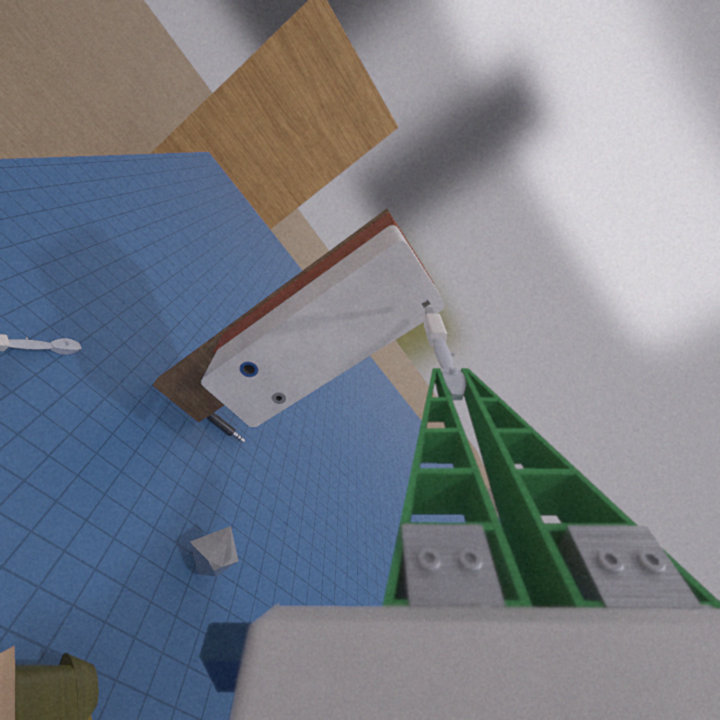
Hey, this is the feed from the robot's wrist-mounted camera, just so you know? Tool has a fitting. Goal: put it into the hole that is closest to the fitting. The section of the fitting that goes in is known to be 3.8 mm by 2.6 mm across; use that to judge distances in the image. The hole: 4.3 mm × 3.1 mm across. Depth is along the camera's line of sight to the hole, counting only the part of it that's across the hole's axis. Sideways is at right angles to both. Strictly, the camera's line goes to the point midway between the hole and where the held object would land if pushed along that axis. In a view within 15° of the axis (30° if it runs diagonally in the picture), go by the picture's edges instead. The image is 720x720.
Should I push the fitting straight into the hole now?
Not yet. Tilt the fitting's rear end 3 deg to the right, pivoting on its tip. Twist it 36 deg anticlockwise, as seen from its rear end. Then push it straight in.
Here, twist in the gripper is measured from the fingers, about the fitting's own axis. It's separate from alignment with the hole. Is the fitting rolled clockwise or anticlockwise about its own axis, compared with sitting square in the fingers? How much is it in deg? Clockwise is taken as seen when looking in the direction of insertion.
Hard to tell from this view: somewhere between 13 deg clockwise and 24 deg anticlockwise. A closer look or another angle would help.
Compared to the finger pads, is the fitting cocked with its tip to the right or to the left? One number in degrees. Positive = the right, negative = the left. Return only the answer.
0
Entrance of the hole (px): (425, 304)
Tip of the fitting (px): (428, 309)
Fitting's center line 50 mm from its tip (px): (445, 361)
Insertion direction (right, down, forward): [-0.05, -0.52, 0.85]
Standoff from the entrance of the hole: 6.7 mm
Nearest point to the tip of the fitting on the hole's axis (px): (428, 309)
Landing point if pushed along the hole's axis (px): (425, 304)
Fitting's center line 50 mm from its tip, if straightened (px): (452, 358)
